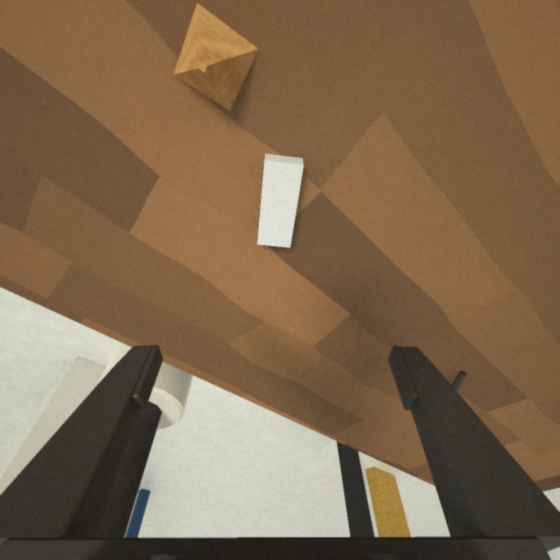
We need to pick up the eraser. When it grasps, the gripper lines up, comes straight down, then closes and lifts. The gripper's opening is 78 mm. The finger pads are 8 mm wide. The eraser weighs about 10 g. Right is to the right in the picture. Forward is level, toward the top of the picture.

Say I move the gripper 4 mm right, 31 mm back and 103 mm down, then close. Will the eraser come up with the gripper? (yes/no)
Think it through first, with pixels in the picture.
Open fingertips: [225, 256] and [341, 257]
Their height above the table: 9 mm
Way in: clear.
Between the pads: nothing. They close 5 mm to the side of it.
Answer: no

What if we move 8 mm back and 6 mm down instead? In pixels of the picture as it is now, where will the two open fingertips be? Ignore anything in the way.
[171, 352] and [380, 353]

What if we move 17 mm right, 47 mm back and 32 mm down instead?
[235, 358] and [385, 359]
